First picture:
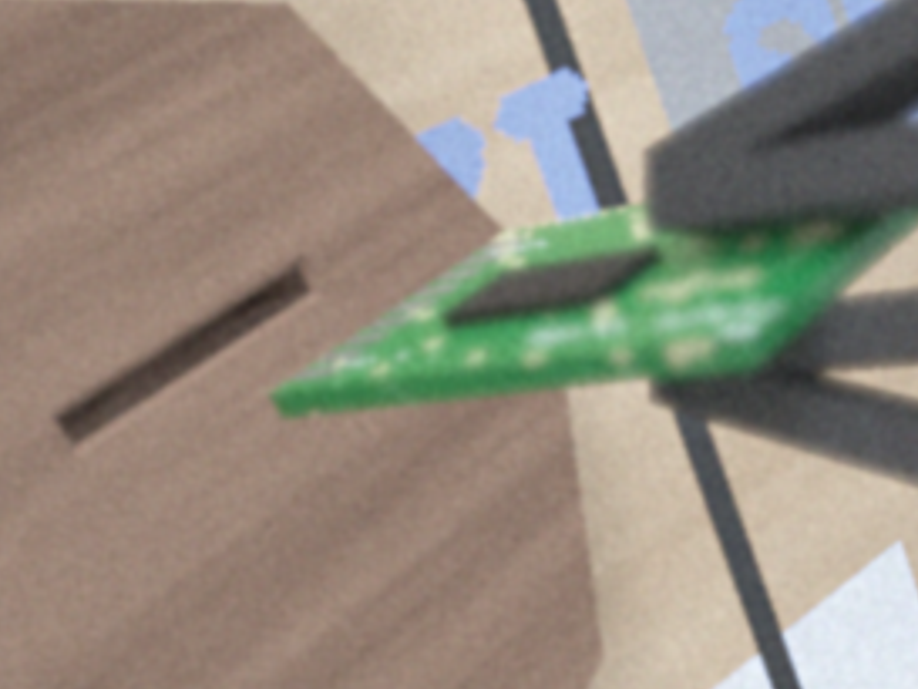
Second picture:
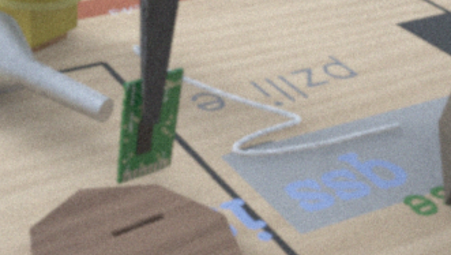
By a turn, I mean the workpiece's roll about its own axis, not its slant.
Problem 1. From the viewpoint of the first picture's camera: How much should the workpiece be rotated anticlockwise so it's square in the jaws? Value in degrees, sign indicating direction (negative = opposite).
-30.2
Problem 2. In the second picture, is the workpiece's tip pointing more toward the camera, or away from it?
Away
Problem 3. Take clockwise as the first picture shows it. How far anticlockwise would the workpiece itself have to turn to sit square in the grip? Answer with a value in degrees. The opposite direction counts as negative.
-30.2
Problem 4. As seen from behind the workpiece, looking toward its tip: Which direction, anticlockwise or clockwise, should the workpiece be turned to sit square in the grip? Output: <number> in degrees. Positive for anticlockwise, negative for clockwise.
-30.2
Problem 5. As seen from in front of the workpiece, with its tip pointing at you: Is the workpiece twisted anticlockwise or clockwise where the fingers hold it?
Clockwise
